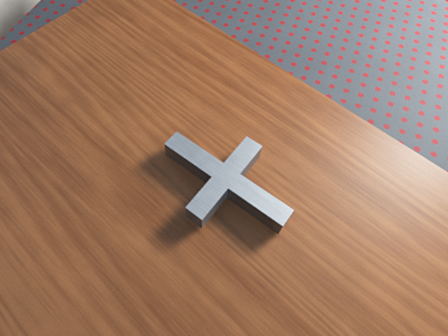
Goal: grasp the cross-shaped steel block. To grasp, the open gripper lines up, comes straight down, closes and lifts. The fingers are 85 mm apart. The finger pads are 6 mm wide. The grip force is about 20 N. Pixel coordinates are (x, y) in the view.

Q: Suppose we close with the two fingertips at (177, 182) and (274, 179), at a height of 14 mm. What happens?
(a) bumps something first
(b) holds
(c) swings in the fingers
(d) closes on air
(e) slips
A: b
